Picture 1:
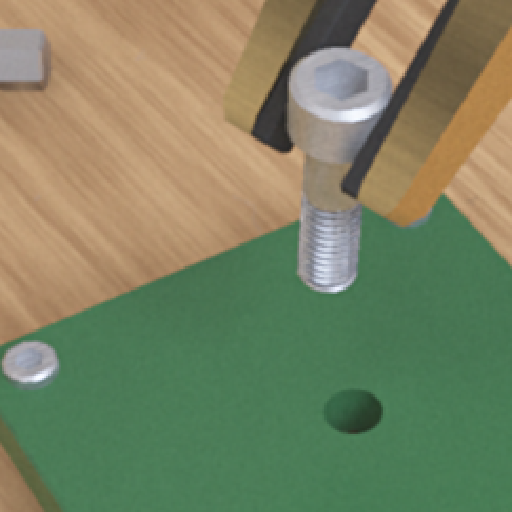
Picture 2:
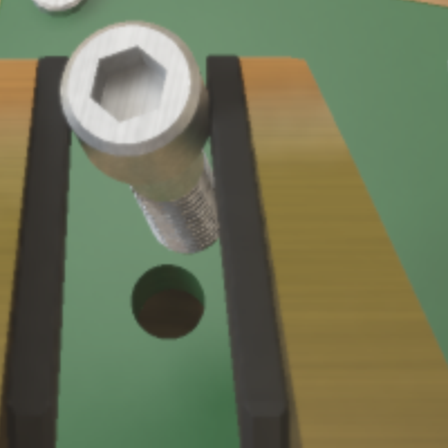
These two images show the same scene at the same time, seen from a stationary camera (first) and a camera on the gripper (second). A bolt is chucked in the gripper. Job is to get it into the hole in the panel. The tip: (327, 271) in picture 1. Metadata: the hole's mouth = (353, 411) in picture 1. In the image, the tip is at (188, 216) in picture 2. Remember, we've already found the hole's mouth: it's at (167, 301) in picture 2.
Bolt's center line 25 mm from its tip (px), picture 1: (340, 89)
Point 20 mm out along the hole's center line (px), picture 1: (351, 278)
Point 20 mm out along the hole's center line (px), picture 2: (150, 222)
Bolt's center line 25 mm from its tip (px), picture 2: (131, 90)
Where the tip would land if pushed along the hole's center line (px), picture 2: (202, 294)
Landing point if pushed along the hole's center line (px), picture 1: (330, 399)
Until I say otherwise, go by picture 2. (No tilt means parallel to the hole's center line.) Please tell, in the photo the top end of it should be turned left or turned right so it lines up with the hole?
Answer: right
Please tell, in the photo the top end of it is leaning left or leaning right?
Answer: left
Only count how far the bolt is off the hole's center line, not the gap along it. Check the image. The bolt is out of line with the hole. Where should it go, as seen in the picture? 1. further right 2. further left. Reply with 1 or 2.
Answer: 2
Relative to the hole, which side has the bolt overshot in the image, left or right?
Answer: Right
